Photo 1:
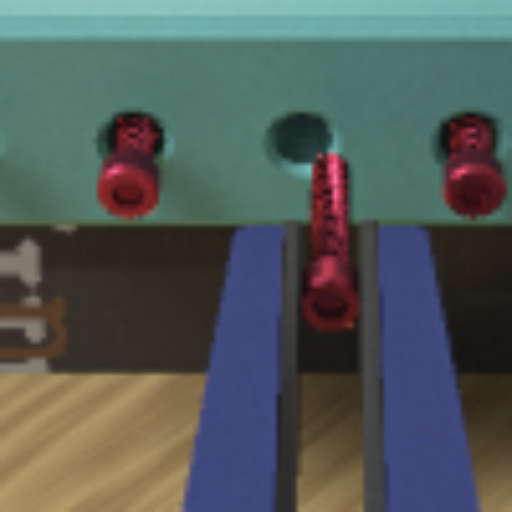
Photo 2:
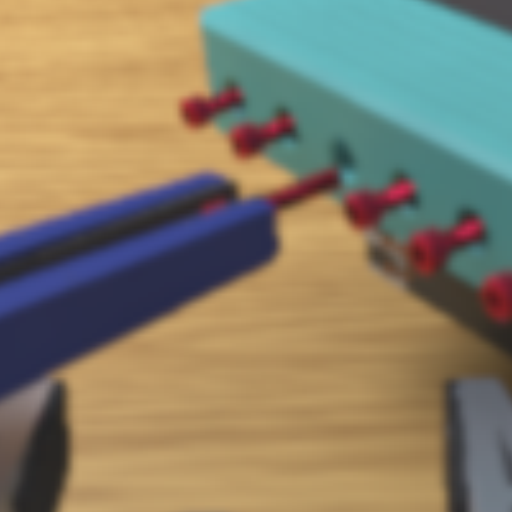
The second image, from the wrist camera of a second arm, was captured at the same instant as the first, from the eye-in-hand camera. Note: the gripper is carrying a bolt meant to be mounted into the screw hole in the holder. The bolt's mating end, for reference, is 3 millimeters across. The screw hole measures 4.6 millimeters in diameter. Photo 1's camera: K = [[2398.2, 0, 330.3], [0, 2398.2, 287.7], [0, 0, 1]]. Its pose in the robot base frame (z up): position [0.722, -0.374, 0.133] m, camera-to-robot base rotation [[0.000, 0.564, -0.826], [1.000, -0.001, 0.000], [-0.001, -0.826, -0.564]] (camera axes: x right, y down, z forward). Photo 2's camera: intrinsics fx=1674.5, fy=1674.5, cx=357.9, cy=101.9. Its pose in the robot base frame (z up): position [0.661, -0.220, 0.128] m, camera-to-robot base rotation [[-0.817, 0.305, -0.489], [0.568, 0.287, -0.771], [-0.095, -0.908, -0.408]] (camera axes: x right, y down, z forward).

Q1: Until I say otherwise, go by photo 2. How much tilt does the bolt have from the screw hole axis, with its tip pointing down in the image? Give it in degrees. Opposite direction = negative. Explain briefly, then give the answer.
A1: Tip at (337, 177)
10 mm back along its center line: (267, 205)
If it were straight, that would be at (267, 205)
The difference has a component of 0.1 px down in the image
At about 8.54 px/mm, that's 0.1 / 8.54 = 0.0 mm
Its rear end leans asin(0.0 / 10) = 0° that way
Final answer: 0
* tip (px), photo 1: (330, 169)
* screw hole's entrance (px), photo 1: (302, 143)
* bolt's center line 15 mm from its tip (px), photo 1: (330, 281)
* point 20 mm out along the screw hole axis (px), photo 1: (299, 291)
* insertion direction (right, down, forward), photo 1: [0.00, -0.56, 0.83]
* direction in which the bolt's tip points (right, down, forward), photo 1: [0.00, -0.56, 0.83]
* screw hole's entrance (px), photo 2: (342, 158)
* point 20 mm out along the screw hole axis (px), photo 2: (199, 214)
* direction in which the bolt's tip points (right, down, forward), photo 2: [0.82, -0.31, 0.49]
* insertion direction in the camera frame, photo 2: [0.82, -0.31, 0.49]
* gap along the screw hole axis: 2.3 mm
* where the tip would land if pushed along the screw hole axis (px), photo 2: (352, 171)
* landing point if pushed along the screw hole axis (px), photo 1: (330, 153)
